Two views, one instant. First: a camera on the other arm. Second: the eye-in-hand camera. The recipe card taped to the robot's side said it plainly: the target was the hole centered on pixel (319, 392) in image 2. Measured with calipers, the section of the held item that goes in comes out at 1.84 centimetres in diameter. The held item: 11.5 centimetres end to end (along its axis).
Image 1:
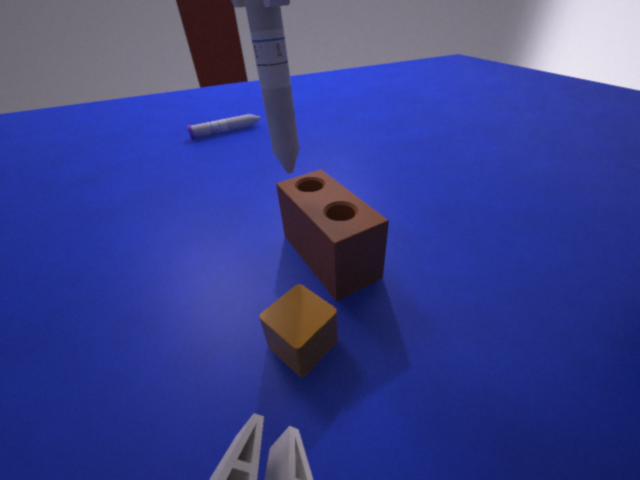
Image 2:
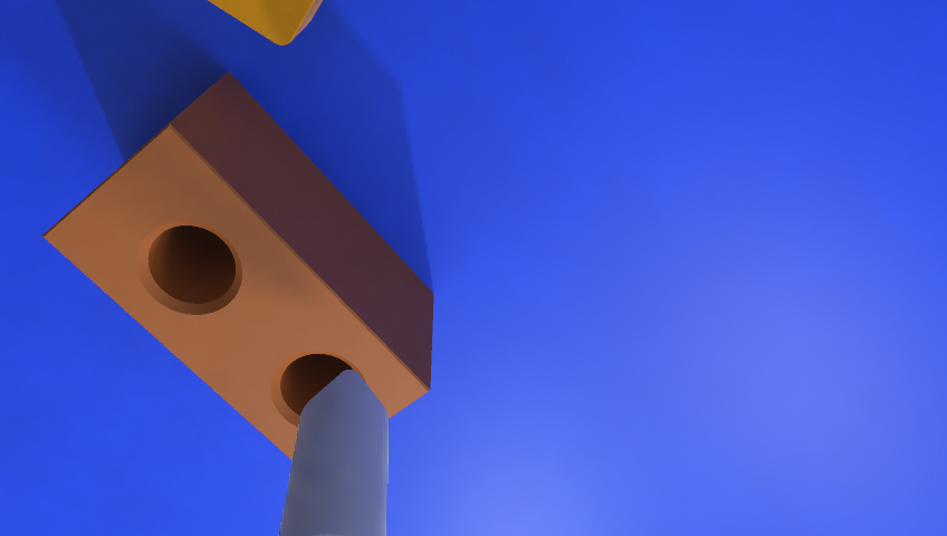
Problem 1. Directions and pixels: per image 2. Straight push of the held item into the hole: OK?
No. Swing the held item's tail end 3.1 deg to the left, pivoting on its tip. Shift the held item 6.2 mm to the left and 17.9 mm away from the viewer. Then push it straight in.
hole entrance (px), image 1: (310, 184)
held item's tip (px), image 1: (289, 172)
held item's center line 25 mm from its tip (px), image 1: (284, 137)
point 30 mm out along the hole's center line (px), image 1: (306, 147)
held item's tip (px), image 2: (349, 378)
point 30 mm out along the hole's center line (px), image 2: (300, 468)
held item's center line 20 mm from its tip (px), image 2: (343, 434)
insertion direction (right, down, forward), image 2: [-0.03, -0.42, 0.91]
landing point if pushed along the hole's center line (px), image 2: (357, 337)
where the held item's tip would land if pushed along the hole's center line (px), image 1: (292, 194)
